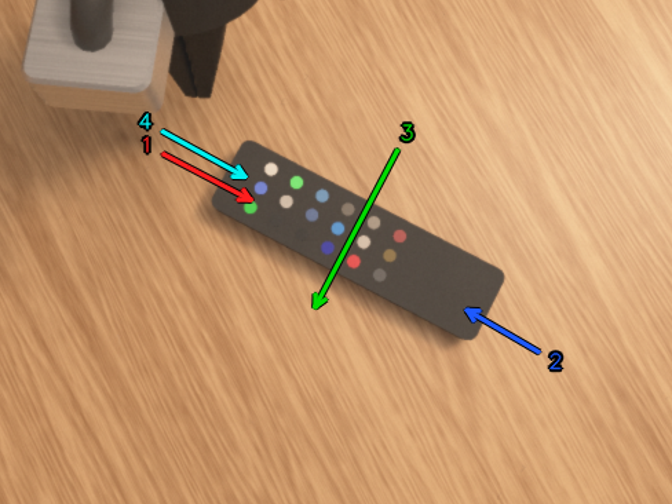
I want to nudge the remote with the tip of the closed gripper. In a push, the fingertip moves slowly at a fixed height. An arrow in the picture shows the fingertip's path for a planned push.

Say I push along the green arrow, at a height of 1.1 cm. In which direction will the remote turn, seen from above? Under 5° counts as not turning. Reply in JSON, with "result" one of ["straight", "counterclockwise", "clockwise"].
{"result": "counterclockwise"}
